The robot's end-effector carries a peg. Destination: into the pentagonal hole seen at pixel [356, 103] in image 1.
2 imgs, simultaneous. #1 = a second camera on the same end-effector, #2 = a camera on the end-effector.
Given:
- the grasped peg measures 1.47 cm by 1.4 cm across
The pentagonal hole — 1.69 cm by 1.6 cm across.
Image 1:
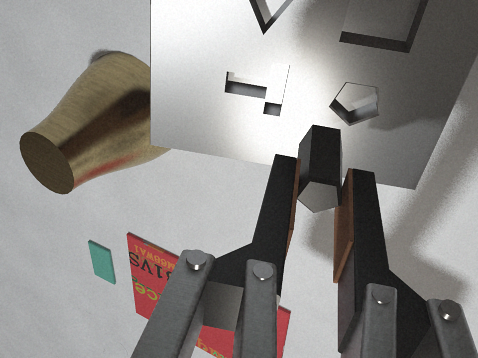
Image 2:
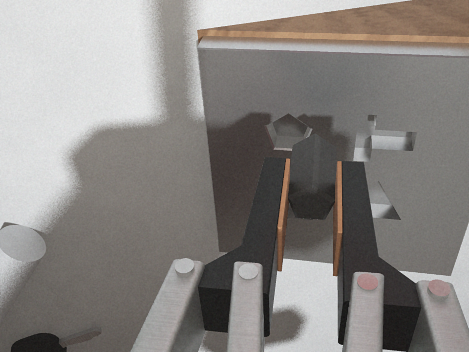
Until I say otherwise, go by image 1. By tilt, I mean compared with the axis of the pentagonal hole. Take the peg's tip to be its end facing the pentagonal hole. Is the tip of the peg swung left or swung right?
It's swung right.

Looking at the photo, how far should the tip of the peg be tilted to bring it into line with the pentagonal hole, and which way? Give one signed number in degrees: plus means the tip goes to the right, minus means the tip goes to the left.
-2°

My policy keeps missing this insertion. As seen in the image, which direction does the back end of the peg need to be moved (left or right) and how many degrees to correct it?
Right, 2 degrees

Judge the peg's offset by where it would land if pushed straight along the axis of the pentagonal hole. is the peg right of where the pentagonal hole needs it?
no

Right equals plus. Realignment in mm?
12 mm

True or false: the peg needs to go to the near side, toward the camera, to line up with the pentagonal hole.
True
